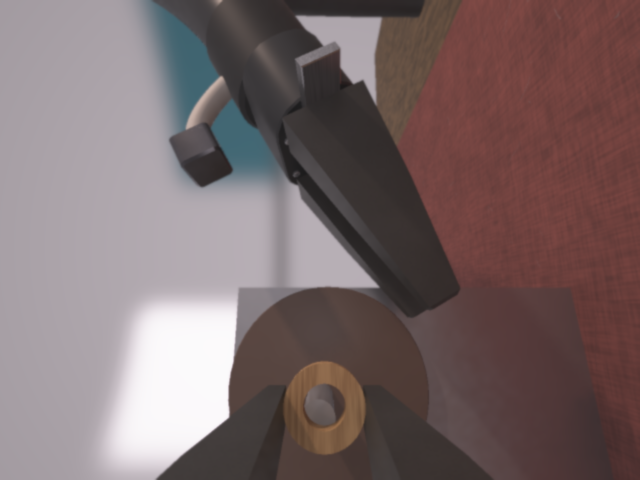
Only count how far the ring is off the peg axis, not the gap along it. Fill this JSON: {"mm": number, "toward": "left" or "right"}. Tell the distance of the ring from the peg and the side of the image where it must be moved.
{"mm": 2.7, "toward": "left"}
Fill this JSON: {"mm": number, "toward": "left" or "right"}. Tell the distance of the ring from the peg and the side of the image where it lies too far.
{"mm": 2.7, "toward": "right"}
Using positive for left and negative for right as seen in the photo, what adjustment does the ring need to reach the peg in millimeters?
+2.7 mm
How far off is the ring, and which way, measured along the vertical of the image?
7.3 mm toward the top
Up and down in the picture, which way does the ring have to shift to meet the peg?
Down
